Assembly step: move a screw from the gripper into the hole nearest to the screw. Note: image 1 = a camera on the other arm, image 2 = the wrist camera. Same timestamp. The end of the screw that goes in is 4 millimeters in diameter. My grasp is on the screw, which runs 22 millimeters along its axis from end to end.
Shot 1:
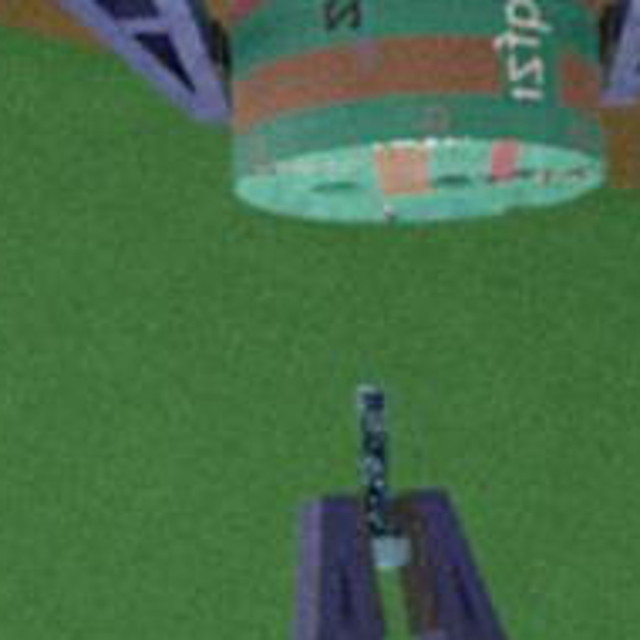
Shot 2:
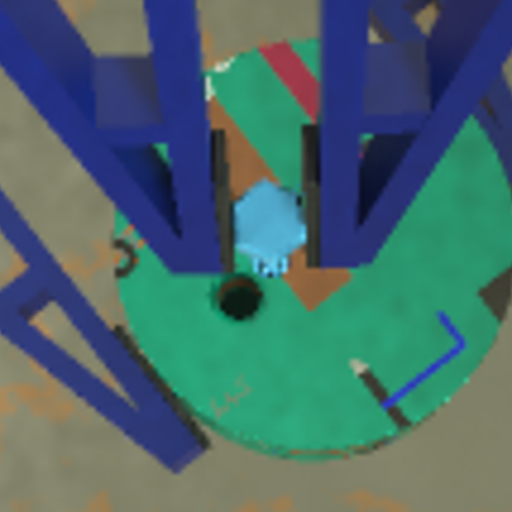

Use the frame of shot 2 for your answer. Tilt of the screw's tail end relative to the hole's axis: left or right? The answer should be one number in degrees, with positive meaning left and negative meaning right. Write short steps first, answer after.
Tip at (270, 258)
20 mm back along its center line: (268, 222)
If it were straight, that would be at (268, 222)
The difference has a component of 0.0 px left
At about 11.38 px/mm, that's 0.0 / 11.38 = 0.0 mm
Its tail end leans asin(0.0 / 20) = 0° that way
Answer: 0
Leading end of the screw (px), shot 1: (372, 388)
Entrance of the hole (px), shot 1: (338, 188)
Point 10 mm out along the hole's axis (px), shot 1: (341, 269)
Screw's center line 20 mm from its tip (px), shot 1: (379, 552)
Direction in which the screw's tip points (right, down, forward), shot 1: [-0.05, -1.00, 0.05]
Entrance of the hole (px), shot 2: (238, 295)
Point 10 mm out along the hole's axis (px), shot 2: (236, 282)
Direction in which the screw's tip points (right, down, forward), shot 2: [-0.02, -0.06, 1.00]
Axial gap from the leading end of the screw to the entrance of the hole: 24.6 mm
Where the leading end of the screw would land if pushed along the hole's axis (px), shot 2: (272, 293)
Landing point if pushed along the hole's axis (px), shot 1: (363, 190)
